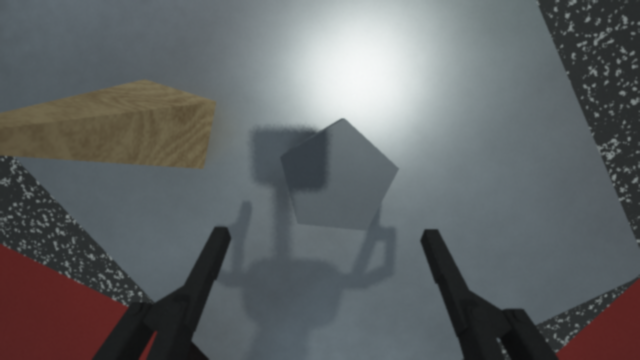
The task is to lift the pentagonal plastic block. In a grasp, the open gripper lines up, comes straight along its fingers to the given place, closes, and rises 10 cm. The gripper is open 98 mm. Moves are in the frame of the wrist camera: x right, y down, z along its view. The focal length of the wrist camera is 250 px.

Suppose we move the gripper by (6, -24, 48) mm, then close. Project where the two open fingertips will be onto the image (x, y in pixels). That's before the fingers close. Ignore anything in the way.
(262, 184) and (402, 185)

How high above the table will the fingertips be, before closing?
28 mm

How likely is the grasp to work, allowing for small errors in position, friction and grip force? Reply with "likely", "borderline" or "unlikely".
likely
